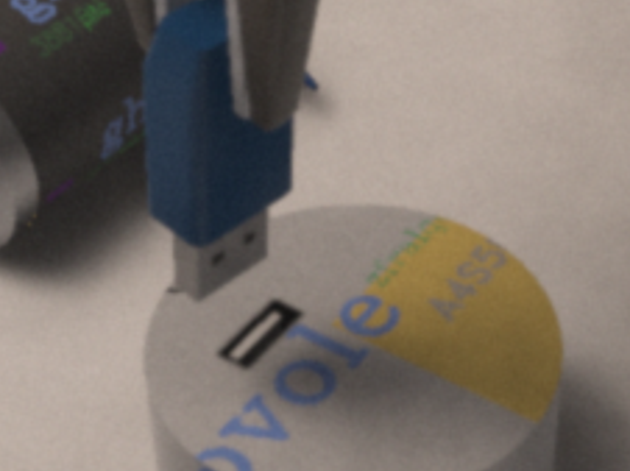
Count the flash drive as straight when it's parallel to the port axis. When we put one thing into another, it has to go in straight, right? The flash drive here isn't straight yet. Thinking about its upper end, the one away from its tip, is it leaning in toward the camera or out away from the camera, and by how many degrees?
In toward the camera, 2.6 degrees.
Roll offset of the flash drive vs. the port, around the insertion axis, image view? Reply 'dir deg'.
cw 9.6
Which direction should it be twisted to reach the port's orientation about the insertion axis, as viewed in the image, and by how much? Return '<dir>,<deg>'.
counterclockwise,9.6
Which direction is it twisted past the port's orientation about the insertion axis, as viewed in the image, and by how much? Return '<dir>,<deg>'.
clockwise,9.6
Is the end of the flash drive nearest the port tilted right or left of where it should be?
left
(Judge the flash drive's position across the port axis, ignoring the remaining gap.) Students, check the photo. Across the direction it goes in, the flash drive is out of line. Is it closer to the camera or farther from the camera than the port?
Closer
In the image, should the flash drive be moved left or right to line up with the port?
Right
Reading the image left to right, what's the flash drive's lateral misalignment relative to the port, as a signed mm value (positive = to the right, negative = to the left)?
-4 mm
